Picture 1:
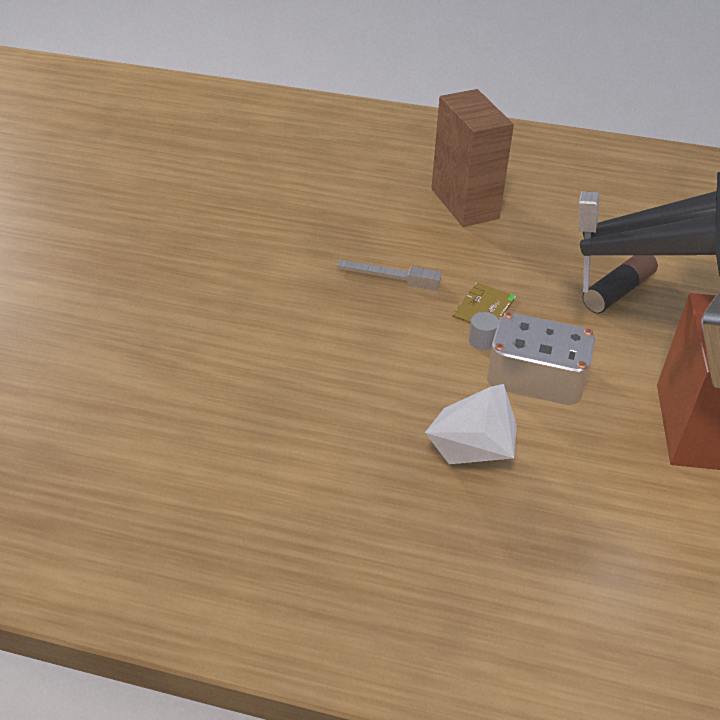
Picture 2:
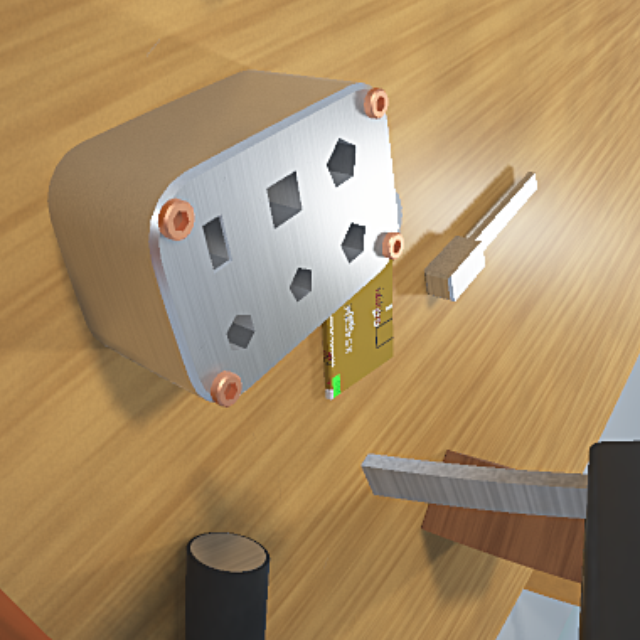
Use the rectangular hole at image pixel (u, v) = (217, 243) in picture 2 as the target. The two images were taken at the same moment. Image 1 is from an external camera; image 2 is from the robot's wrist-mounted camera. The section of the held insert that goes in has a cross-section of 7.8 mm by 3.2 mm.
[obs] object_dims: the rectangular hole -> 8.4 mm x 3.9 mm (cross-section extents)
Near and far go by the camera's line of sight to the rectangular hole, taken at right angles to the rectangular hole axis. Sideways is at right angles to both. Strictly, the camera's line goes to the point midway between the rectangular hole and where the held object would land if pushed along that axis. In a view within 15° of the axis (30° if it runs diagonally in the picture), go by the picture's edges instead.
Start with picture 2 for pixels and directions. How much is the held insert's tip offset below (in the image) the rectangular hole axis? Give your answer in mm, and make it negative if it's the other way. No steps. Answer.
28.0
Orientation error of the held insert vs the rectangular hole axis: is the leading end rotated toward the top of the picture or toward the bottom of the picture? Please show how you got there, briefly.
Leading end at (370, 474)
30 mm back along its center line: (528, 492)
If it were straight, that would be at (522, 529)
The difference has a component of 37.0 px toward the top of the picture
At about 5.79 px/mm, that's 37.0 / 5.79 = 6.4 mm
Its rear end leans asin(6.4 / 30) = 12° that way, so its leading end points toward the bottom of the picture
=> down
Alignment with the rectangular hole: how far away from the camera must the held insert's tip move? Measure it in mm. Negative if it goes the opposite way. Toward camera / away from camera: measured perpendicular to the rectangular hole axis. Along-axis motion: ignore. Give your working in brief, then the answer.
Picture 2: leading end at (370, 474), rectangular hole at (217, 243)
Picture 1: leading end at (586, 288), rectangular hole at (572, 354)
Let g be the gap along the axis, d the offset away from picture 2's camera, and s the offset downward in picture 2
s ≈ 28.0 mm
In picture 2 it looks 36.6 mm out along the axis: 0.71 g + 0.69 d - 0.11 s = 36.6
In picture 1 it looks -1.6 mm across the axis (right is positive): -0.67 d + 0.74 s = -1.6
Solving: g = 23.5 mm, d = 33.3 mm
=> -33.3
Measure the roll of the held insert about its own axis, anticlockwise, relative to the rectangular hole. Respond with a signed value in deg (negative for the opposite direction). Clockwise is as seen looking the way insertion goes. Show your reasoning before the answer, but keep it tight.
Across its leading end, its midline runs from (366, 480) to (374, 468)
Matched to the rectangular hole, that would run from (366, 480) to (374, 468)
So it's rolled about 0°
=> 0
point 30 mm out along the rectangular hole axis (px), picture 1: (580, 321)
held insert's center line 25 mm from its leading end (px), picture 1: (587, 262)
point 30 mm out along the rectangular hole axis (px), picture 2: (360, 288)
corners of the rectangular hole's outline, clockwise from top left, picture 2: (204, 226), (220, 216), (230, 260), (215, 271)
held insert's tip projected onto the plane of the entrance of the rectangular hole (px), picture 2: (272, 432)
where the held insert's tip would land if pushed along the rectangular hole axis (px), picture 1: (579, 314)
